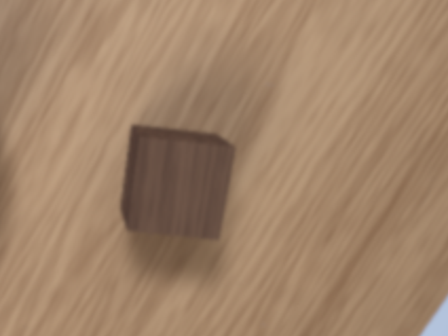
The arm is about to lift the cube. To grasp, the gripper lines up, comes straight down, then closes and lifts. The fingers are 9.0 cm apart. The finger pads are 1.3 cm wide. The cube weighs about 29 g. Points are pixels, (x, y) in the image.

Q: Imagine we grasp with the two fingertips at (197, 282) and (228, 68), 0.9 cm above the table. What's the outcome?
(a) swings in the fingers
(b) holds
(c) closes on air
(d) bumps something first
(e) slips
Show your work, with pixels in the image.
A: Way in: clear.
The fingers overlap it by 2.8 cm from their tips.
Width at the pads: 3.5 cm
Once gripped, the pads press on it head-on.
Weight: about 29 g
Center of mass: (173, 180), 1.7 cm horizontally from the middle of where it's gripped
The pads can hold that.
Answer: b
